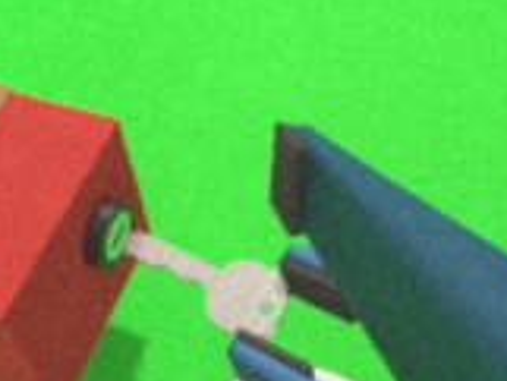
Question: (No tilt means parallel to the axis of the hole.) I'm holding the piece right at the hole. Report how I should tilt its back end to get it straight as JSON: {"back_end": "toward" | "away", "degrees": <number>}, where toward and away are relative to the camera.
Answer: {"back_end": "away", "degrees": 8}
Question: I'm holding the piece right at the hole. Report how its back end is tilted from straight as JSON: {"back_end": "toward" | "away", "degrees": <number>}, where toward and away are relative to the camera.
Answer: {"back_end": "toward", "degrees": 8}
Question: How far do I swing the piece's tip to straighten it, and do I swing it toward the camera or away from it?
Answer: 8°, toward the camera
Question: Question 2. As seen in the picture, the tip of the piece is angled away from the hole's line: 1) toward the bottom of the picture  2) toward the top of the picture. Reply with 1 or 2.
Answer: 2
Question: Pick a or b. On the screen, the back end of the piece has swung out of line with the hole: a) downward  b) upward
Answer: a
